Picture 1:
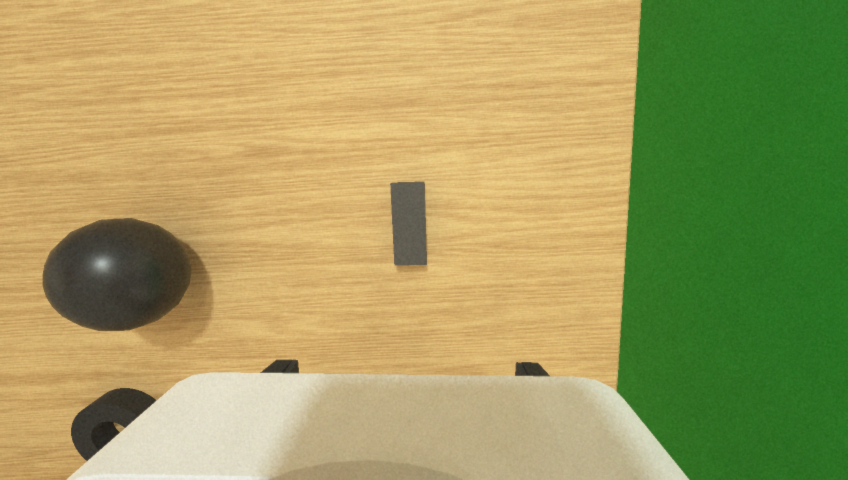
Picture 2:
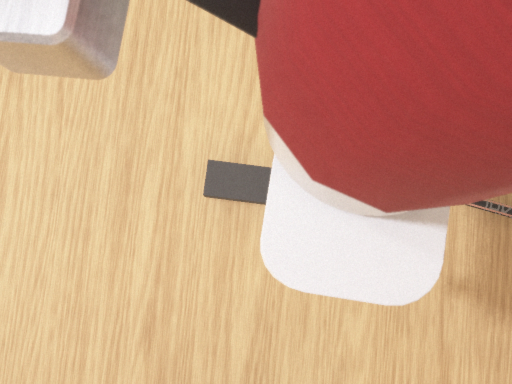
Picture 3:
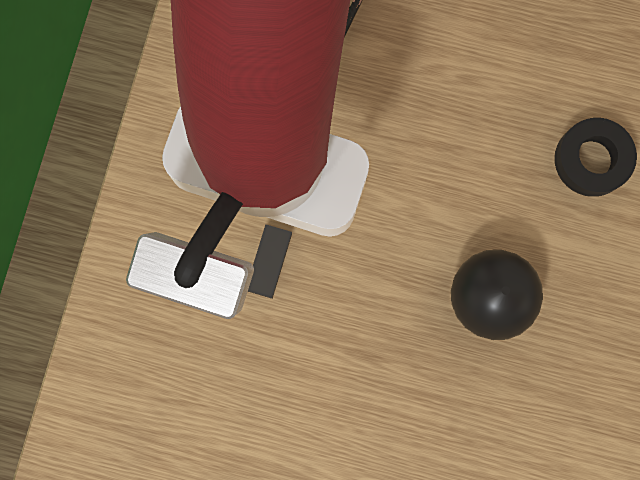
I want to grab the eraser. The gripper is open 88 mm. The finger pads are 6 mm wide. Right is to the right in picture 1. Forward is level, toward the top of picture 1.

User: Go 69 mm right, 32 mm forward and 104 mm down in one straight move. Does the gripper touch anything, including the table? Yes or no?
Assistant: No
